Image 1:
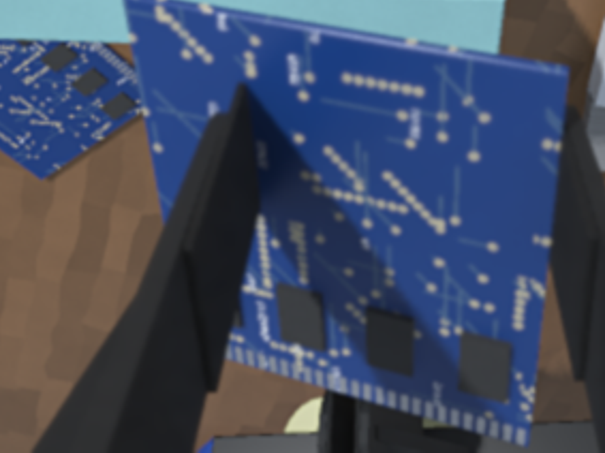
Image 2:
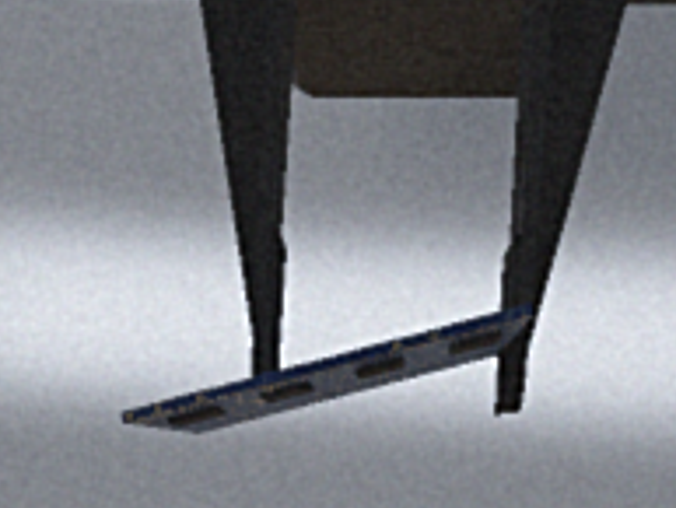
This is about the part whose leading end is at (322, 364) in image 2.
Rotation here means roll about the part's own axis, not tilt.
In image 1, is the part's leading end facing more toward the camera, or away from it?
away
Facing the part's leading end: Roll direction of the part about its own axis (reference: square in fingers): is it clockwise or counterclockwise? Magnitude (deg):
counterclockwise, 18.0°
